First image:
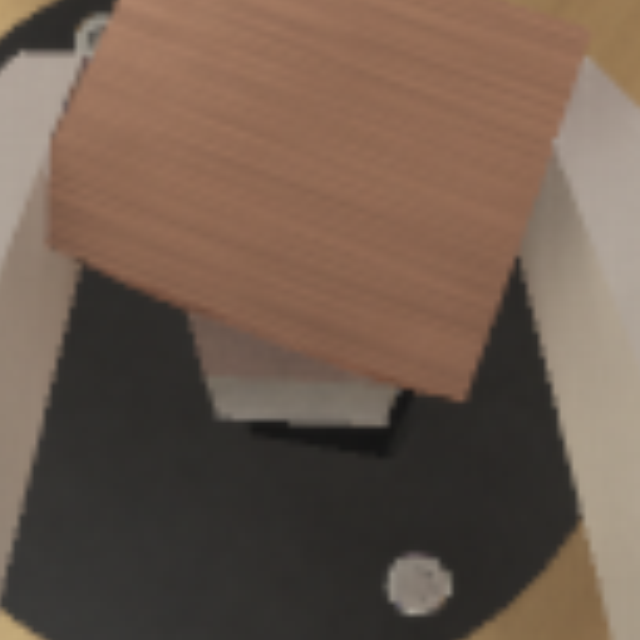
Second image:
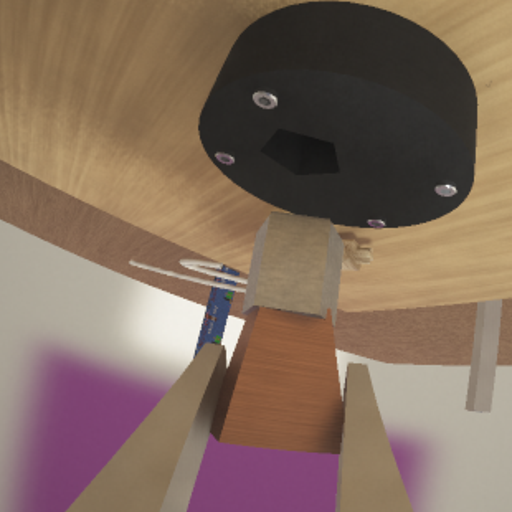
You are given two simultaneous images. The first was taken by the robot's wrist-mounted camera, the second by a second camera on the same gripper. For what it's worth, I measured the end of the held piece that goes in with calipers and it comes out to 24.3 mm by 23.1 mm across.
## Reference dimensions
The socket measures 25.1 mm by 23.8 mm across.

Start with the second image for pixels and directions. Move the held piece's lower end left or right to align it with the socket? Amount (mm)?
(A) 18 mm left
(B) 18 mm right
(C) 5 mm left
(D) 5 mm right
C
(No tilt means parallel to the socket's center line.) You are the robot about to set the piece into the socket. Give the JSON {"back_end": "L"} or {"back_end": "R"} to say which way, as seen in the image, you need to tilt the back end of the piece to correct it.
{"back_end": "L"}
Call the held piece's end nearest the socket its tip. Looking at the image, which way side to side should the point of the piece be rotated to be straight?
Right
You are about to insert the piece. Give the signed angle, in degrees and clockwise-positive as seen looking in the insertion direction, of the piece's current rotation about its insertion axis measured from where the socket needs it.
-6.4°
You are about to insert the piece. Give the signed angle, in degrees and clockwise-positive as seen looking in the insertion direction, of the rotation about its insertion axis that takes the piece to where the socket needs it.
+6.4°
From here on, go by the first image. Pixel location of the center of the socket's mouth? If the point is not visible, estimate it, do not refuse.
(338,350)
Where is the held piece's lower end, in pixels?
(306,315)
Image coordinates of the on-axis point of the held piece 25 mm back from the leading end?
(307,250)
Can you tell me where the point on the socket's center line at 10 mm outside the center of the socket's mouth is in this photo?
(349,332)
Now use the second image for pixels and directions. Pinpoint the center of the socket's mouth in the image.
(301,155)
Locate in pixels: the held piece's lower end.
(300,229)
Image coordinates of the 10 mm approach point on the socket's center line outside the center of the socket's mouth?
(293,184)
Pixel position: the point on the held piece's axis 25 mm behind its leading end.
(287,322)
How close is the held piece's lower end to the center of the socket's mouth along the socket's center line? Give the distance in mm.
23 mm
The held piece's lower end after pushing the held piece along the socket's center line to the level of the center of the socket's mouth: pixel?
(319,156)
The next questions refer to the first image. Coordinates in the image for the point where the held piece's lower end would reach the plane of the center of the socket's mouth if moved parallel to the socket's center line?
(287,360)
